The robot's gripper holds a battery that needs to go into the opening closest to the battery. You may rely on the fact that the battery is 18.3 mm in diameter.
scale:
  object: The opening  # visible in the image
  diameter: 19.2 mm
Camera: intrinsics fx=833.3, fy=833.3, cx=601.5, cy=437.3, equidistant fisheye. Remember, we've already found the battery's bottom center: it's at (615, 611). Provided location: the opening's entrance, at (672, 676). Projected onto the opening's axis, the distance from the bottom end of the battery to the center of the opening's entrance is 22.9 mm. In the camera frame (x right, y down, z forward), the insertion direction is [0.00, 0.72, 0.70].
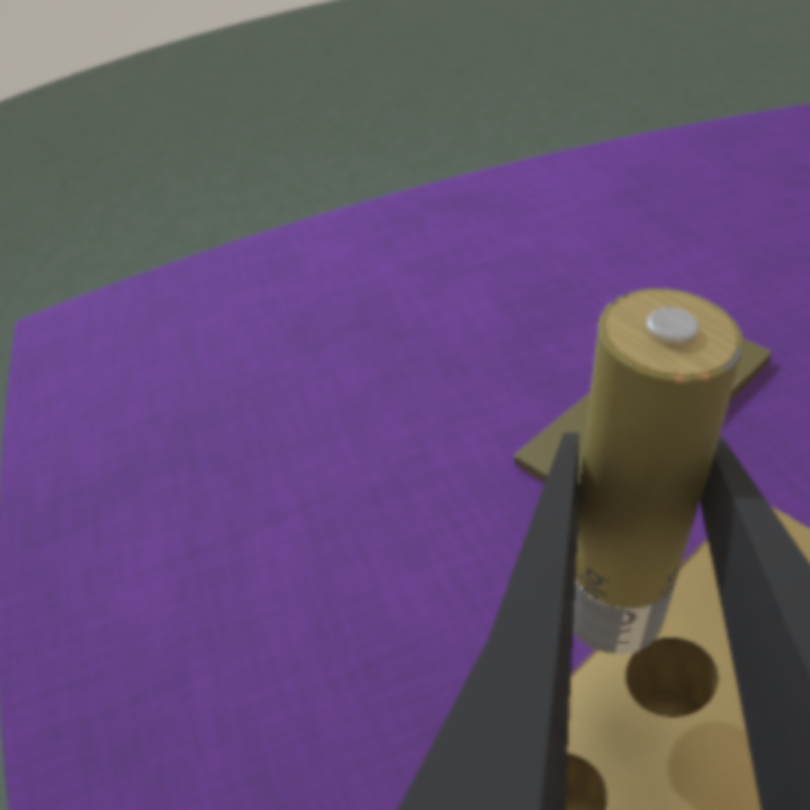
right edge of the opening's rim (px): (718, 679)
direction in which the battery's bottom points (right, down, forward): [-0.10, 0.69, 0.72]
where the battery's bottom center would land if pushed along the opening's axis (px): (613, 673)
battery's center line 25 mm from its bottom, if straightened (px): (616, 523)
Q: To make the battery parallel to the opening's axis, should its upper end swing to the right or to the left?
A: left
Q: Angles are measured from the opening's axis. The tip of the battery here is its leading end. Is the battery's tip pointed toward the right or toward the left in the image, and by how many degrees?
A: Toward the left, 5.8°
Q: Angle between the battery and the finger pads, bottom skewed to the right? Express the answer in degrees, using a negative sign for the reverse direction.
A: -5.6
